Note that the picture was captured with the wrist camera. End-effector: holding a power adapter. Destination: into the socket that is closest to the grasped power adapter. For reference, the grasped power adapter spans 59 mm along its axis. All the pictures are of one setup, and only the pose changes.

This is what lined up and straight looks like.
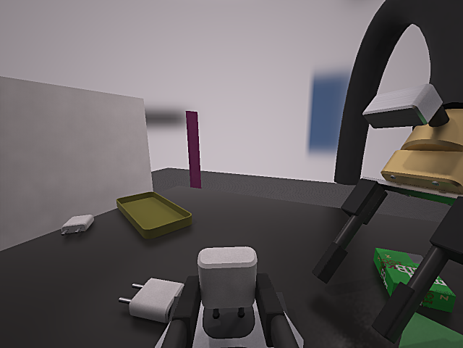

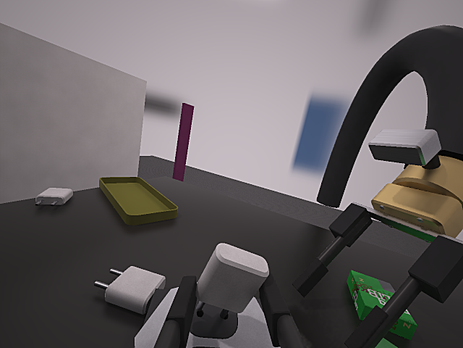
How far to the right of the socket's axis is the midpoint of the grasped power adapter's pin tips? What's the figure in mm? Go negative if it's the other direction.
-1.9
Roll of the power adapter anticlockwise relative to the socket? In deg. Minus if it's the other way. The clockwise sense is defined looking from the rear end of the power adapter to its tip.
-3
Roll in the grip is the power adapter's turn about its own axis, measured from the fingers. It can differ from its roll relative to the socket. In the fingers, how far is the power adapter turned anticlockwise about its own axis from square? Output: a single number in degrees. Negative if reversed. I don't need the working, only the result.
-3
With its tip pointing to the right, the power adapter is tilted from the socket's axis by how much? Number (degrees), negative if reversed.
-12
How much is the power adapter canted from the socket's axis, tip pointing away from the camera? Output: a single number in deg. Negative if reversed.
-3
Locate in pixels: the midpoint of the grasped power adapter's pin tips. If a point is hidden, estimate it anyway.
[210, 312]
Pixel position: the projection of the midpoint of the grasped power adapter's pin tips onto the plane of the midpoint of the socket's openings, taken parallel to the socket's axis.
[209, 314]

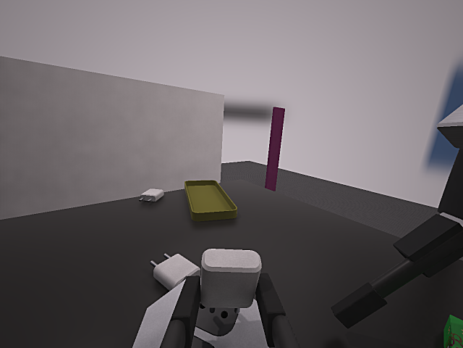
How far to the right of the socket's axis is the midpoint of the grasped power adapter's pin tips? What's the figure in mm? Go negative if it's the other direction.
8.7
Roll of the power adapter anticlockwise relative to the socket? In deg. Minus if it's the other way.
25
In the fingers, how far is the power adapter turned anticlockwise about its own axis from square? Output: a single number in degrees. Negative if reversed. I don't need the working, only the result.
0
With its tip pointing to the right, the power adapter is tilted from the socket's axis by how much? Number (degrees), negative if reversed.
-6
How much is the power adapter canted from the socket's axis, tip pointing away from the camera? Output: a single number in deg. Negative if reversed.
4
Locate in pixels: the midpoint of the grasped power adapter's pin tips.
[224, 310]
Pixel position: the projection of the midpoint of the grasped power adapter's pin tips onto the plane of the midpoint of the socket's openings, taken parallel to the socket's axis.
[224, 314]

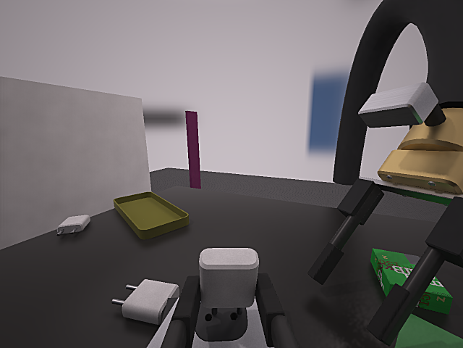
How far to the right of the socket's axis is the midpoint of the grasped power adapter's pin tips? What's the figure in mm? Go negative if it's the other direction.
4.5
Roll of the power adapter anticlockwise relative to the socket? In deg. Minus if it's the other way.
0
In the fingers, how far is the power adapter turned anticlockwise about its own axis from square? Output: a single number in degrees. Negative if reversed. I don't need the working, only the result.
0
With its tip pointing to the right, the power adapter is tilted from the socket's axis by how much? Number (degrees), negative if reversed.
-2
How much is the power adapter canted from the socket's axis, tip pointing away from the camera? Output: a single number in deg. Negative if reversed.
2
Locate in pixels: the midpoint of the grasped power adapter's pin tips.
[227, 312]
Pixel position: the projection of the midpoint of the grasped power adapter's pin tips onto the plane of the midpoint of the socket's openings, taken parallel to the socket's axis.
[227, 312]

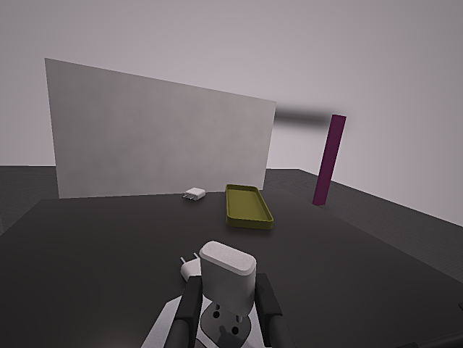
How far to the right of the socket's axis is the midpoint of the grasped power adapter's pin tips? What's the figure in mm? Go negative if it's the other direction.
2.1
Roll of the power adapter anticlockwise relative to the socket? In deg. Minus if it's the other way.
9
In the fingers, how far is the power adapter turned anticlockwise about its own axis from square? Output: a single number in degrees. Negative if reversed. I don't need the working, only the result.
-31
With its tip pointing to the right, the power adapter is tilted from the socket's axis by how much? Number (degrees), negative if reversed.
0
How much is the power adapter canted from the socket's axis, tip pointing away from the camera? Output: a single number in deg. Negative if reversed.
0
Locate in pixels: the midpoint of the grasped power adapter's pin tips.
[227, 313]
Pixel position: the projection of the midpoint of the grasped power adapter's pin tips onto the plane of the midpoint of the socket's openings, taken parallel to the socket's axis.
[228, 323]

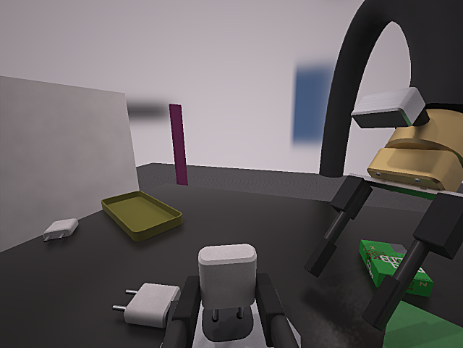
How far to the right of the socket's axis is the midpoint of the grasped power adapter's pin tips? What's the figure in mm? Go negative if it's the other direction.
0.8
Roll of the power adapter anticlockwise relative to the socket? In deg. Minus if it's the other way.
-1
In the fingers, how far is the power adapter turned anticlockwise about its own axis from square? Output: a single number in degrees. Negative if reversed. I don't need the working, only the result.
3
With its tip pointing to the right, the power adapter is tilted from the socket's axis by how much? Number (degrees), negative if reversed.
0
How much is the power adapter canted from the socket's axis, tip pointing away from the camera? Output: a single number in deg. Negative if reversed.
-7
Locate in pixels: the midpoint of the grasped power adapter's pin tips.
[228, 316]
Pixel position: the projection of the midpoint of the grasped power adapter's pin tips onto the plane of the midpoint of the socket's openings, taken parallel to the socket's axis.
[228, 320]

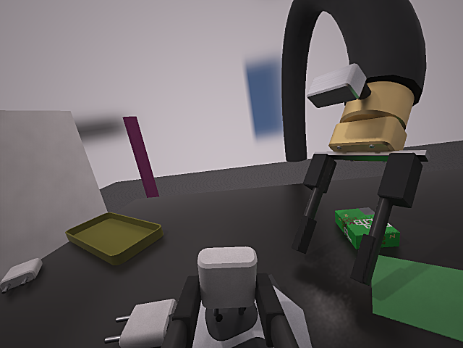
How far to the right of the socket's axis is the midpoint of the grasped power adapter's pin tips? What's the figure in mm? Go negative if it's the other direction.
-1.9
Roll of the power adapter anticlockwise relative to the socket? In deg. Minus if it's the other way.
-16
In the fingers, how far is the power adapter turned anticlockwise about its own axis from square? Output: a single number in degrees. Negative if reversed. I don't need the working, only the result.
0
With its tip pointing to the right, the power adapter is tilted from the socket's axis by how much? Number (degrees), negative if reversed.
-6
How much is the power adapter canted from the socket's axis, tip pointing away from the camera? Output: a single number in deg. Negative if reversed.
-1
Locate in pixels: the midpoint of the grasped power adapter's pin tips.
[228, 313]
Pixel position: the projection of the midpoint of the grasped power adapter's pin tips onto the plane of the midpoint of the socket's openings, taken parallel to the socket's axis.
[228, 314]

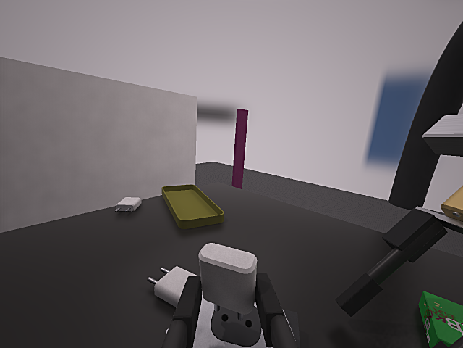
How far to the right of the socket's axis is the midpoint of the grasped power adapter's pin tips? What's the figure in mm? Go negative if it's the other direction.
-6.4
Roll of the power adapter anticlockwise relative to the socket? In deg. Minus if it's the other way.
-8
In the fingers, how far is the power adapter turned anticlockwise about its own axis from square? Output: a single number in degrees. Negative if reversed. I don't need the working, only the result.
-23
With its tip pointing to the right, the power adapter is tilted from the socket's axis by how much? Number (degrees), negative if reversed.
2
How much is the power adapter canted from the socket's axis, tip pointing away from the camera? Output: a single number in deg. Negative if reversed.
0
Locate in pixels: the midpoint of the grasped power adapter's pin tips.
[228, 313]
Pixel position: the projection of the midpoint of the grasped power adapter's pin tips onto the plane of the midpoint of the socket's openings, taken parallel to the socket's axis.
[228, 321]
